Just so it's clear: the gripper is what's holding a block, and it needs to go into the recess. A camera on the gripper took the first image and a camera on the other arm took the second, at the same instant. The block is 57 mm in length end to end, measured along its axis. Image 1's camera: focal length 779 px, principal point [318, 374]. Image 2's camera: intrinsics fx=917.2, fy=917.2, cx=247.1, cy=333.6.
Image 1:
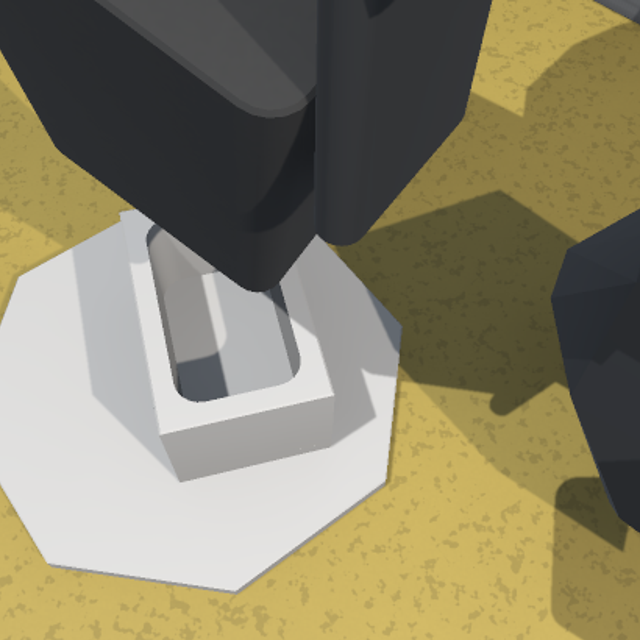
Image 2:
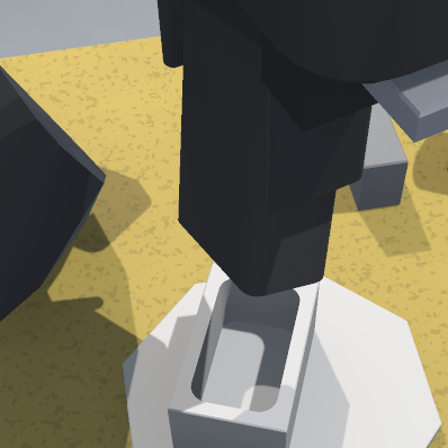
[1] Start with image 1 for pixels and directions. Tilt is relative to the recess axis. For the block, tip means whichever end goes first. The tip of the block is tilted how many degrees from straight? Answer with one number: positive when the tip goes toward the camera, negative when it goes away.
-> -20°
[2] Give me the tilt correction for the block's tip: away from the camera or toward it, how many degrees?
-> Toward the camera, 20°
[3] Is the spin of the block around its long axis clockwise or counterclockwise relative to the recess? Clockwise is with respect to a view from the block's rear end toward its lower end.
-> counterclockwise
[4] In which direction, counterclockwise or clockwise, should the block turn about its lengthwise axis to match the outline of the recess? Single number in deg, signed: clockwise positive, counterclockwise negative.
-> 40
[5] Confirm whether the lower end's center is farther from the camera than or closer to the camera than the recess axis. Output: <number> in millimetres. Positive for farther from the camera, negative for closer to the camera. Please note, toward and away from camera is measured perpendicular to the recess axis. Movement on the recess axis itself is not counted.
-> -1.9
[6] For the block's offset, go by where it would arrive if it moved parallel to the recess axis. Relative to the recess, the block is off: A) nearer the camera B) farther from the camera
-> A
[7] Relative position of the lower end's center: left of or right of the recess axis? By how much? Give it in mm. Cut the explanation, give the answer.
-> 0.2 mm right
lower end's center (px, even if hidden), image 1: [197, 164]
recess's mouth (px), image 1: [220, 297]
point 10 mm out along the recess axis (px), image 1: [214, 267]
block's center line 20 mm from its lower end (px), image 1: [187, 101]
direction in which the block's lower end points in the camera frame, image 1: [-0.09, 0.13, 0.99]
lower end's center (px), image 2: [248, 247]
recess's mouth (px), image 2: [247, 341]
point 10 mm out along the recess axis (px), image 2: [247, 321]
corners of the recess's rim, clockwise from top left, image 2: [223, 275], [302, 289], [273, 415], [186, 398]
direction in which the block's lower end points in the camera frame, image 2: [-0.07, 0.80, 0.59]
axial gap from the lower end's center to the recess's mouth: 39.4 mm
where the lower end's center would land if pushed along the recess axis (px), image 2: [248, 335]
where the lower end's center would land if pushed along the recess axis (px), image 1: [222, 305]
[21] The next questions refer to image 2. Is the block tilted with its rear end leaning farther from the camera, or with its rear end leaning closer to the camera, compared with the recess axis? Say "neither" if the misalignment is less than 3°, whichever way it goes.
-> farther
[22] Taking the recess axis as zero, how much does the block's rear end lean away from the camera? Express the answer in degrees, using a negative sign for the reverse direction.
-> 19
